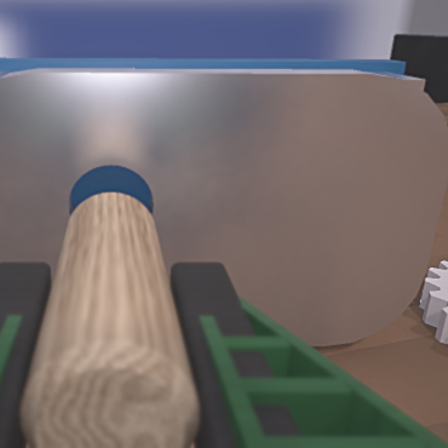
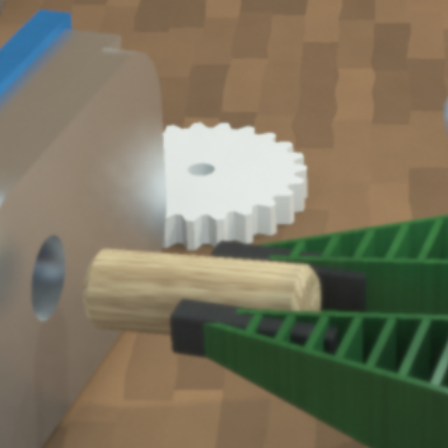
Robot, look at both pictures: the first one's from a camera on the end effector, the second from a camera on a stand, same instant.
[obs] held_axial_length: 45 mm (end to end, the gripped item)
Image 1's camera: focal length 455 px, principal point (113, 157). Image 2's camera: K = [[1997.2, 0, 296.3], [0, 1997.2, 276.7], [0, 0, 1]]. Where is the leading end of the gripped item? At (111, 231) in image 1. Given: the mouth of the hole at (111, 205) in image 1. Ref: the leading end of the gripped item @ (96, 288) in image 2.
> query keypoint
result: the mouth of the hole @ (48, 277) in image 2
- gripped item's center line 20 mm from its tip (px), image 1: (110, 287)
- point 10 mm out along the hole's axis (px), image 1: (111, 227)
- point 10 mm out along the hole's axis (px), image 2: (94, 284)
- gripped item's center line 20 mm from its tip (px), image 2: (189, 296)
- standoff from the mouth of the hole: 10.2 mm
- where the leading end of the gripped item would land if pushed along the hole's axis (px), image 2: (49, 281)
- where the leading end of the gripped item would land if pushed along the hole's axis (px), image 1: (111, 209)
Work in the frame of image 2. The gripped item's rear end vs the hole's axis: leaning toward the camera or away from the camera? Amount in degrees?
2° toward
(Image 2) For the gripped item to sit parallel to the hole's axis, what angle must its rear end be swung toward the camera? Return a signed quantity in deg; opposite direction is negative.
-2
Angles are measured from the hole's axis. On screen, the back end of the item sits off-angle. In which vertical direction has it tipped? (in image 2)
Up
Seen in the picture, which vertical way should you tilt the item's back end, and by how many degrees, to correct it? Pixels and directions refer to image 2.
Down, 3°
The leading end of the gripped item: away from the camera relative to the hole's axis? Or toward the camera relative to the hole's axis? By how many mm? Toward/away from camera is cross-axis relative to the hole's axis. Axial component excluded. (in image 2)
0.5 mm away
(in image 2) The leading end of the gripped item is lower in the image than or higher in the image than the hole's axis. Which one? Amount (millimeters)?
0.7 mm lower
